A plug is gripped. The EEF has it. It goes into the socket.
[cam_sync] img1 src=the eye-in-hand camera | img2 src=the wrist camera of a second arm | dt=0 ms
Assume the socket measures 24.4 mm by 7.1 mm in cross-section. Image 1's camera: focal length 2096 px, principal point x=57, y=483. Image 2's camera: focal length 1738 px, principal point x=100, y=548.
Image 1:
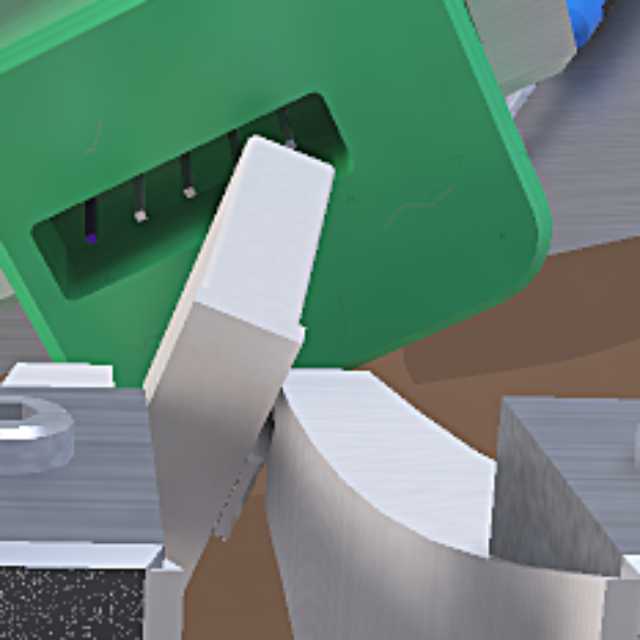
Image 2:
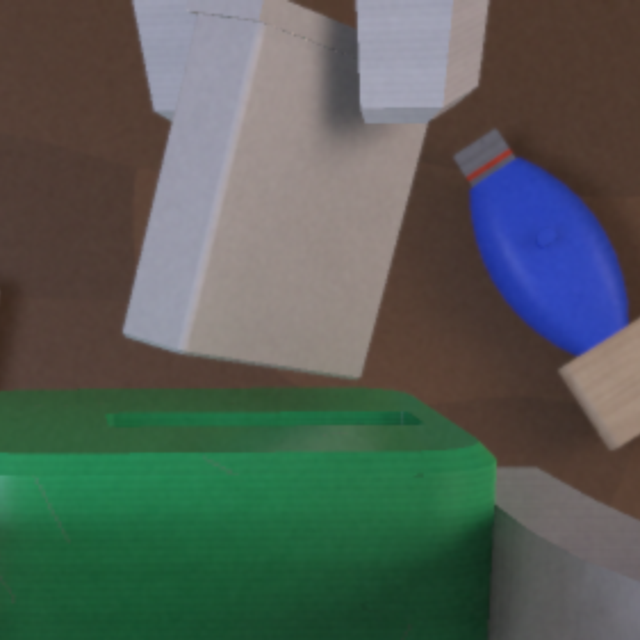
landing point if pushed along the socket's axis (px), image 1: x=232, y=263
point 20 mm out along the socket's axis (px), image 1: x=203, y=300
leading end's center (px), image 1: x=235, y=282
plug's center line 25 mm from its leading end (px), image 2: x=324, y=47
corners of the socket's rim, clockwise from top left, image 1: x=26, y=228, x=319, y=88, x=357, y=169, x=68, y=304
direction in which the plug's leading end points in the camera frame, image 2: [-0.23, 0.95, 0.19]
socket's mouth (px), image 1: x=190, y=199
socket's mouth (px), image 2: x=262, y=418
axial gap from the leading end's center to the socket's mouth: 0.0039 m
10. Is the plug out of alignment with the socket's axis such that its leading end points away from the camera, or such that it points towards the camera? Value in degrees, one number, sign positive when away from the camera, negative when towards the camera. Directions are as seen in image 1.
-5
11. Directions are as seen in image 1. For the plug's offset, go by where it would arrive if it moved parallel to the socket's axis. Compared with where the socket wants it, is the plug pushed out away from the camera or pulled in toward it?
Pushed out
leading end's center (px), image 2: x=246, y=359
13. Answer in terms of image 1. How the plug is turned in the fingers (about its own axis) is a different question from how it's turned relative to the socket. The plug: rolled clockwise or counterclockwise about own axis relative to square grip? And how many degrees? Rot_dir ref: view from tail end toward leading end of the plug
clockwise, 17°
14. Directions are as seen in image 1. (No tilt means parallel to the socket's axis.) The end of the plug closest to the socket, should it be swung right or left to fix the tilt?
It should be swung left.
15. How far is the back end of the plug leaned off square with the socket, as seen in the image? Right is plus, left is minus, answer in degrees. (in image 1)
-13°
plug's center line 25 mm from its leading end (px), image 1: x=181, y=464
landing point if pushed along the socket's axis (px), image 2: x=245, y=407
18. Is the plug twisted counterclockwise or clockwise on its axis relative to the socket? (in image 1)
counterclockwise
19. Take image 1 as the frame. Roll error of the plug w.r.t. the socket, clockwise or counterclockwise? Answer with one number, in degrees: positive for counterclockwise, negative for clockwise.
44
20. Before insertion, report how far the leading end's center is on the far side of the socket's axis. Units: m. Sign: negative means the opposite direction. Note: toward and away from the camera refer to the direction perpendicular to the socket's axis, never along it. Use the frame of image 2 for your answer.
0.0060
